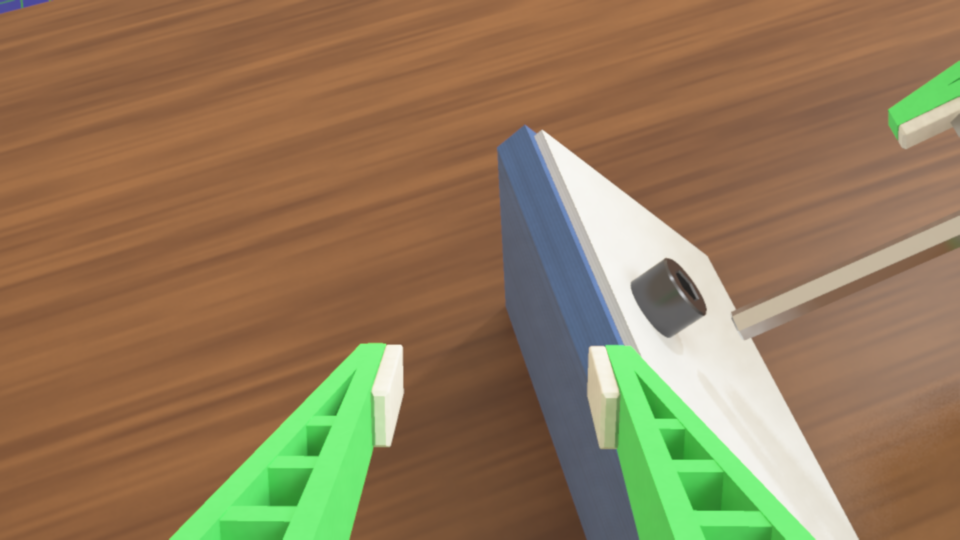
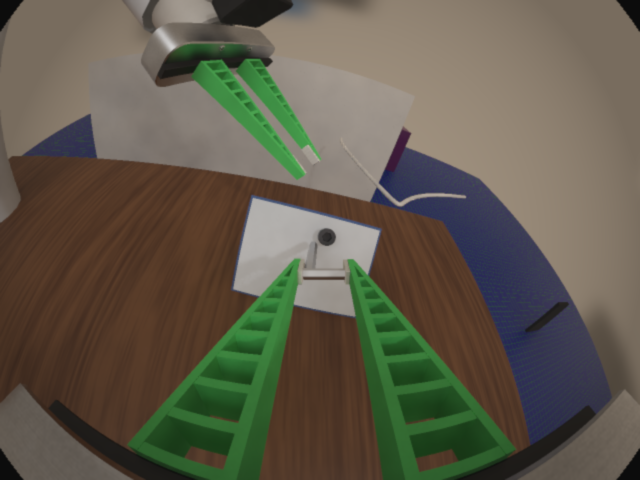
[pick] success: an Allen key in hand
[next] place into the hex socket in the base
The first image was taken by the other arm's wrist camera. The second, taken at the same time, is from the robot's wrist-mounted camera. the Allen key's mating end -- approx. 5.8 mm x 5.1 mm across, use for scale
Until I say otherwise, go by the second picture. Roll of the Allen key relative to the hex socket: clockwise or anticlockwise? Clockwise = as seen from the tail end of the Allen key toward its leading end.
anticlockwise
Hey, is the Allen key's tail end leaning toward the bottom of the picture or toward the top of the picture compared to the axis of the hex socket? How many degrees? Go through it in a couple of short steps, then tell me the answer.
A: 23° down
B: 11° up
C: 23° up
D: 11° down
Leading end at (313, 244)
50 mm back along its center line: (309, 273)
If it were straight, that would be at (319, 255)
The difference has a component of 18.0 px toward the bottom of the picture
At about 1.96 px/mm, that's 18.0 / 1.96 = 9.2 mm
Its tail end leans asin(9.2 / 50) = 11° that way, so its leading end points toward the top of the picture
Answer: D
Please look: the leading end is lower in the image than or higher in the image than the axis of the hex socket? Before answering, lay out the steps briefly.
Leading end at (313, 244), hex socket at (327, 237)
Gap along the axis ≈ 2.5 mm
Pushed straight in, it lands at (313, 244)
Its miss has a component of 7.1 px toward the bottom of the picture
Scale that way ≈ 1.39 px/mm
Offset = 7.1 / 1.39 = 5.1 mm
Answer: lower
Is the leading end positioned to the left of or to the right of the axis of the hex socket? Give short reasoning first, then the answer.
Leading end at (313, 244), hex socket at (327, 237)
Gap along the axis ≈ 2.5 mm
Pushed straight in, it lands at (313, 244)
Its miss has a component of 14.0 px to the left
Scale that way ≈ 1.39 px/mm
Offset = 14.0 / 1.39 = 10.1 mm
Answer: left
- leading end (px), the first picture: (735, 326)
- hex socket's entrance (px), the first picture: (687, 285)
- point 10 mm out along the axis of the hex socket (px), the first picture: (733, 254)
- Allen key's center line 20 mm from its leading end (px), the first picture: (842, 280)
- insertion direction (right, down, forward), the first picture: [-0.73, 0.55, 0.39]
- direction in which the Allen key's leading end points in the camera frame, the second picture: [0.02, -0.27, 0.96]
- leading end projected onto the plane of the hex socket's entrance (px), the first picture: (724, 334)
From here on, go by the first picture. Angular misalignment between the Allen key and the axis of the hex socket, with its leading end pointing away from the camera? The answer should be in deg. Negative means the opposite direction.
-9
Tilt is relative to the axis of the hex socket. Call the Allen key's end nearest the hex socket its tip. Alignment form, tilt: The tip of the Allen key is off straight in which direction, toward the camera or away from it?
The tip is off straight by 9° toward the camera.
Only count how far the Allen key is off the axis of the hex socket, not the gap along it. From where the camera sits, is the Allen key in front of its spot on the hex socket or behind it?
behind
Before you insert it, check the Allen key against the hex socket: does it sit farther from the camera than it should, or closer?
Farther
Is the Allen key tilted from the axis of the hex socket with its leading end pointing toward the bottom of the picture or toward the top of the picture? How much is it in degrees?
up, 9°
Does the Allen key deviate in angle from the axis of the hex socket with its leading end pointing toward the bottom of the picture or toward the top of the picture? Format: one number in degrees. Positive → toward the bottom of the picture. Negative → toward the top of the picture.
-9
